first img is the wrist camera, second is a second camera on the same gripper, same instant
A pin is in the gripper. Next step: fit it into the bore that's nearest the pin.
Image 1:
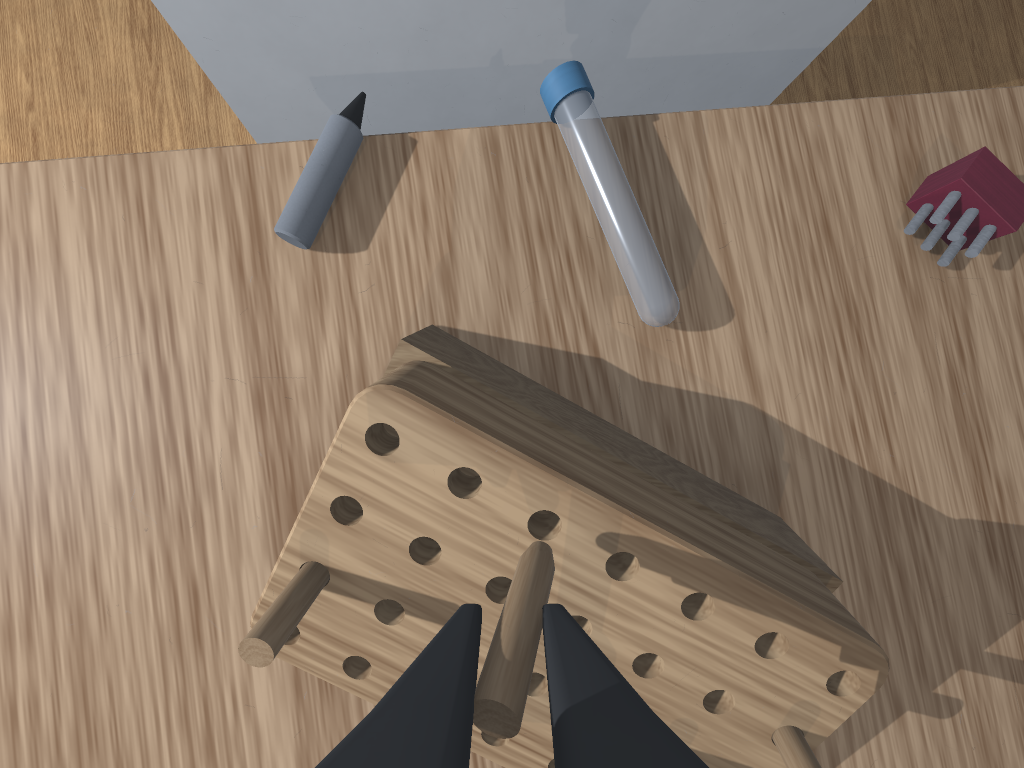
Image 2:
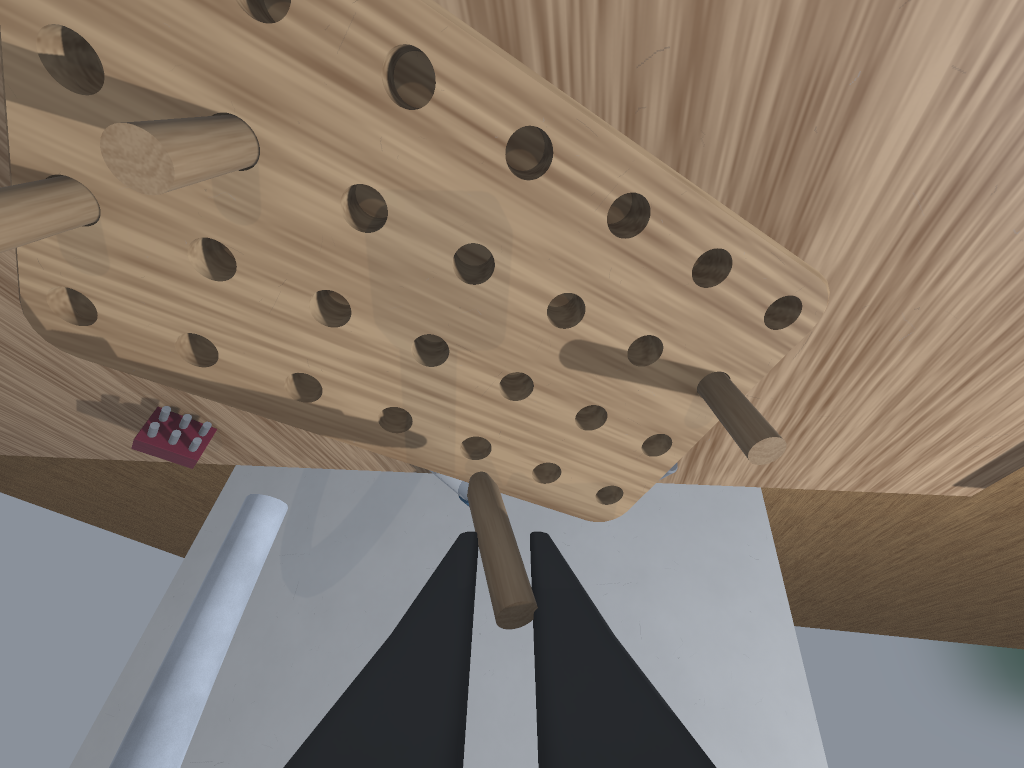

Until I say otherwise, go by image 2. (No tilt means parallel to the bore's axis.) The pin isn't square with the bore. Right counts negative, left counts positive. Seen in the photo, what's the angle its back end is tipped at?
-10°

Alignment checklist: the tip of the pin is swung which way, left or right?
left

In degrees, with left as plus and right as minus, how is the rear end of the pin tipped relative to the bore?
-10°

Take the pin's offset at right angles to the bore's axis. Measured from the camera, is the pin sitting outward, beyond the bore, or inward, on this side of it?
Outward

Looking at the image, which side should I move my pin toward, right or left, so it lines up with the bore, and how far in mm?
Left, 1.1 mm

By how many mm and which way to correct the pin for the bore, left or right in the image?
1.1 mm left

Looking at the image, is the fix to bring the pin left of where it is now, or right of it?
The fix is to bring it left.

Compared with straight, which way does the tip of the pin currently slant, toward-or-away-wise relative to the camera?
Away from the camera
